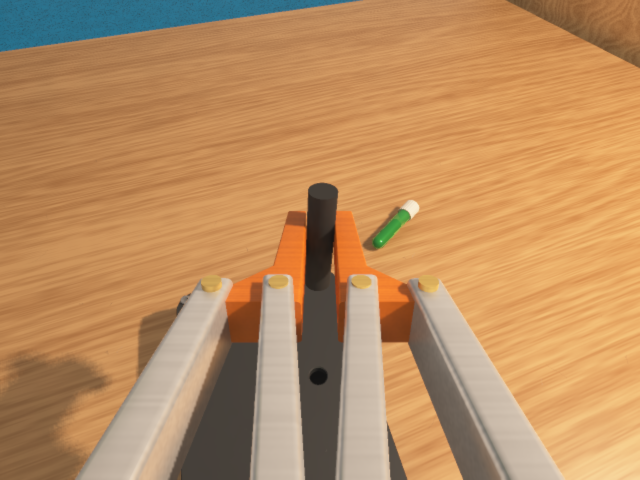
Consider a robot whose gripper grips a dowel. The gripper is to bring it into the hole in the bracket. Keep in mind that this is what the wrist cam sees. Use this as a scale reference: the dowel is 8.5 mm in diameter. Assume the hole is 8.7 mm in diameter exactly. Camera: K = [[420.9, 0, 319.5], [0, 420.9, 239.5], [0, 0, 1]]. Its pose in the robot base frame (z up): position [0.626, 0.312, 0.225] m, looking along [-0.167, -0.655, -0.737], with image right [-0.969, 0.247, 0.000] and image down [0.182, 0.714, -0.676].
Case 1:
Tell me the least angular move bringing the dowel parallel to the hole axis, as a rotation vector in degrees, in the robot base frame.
[-6, 4, 0]
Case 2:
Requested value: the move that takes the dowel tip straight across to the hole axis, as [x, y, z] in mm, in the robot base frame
[-1.2, -4.8, 0.0]
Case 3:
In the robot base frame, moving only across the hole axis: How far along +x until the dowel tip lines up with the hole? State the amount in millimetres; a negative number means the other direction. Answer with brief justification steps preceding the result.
Move right ≈ 0.0 mm, along [-0.97, 0.24, 0.00]
Move to the far side ≈ 4.9 mm, along [-0.24, -0.97, 0.00]
x: 0.0 × -0.97 + 4.9 × -0.24 = -1.2 mm
Final answer: -1.2
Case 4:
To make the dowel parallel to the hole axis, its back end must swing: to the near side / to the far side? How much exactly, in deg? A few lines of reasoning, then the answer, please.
If it were straight, the dowel would be seen about 37° from end-on
It's seen about 44° from end-on
Its back end leans 44 - 37 = 7° to the far side, so its tip points to the near side
Final answer: 7 degrees to the near side
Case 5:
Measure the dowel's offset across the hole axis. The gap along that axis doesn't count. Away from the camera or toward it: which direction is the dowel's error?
Toward the camera.
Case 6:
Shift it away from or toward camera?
Away
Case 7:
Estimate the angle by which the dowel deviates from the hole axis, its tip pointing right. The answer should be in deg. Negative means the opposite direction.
-3
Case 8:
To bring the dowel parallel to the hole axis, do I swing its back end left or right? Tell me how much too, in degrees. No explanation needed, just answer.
3 degrees left
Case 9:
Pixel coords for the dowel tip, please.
[317, 281]
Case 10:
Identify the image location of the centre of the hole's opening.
[318, 375]
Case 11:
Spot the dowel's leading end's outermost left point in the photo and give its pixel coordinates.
[304, 281]
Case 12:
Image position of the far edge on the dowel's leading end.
[317, 272]
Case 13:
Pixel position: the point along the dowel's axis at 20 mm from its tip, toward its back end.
[320, 235]
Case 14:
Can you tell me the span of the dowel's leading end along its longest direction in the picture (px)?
25
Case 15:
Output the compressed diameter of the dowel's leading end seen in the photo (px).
18
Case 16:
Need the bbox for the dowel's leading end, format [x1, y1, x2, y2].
[304, 272, 329, 291]
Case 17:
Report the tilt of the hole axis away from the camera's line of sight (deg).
25
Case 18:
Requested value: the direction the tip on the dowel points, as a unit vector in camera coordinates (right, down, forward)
[-0.05, 0.76, 0.64]
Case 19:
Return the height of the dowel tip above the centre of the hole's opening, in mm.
82.1
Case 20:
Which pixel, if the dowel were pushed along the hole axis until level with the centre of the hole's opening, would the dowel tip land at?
[318, 385]
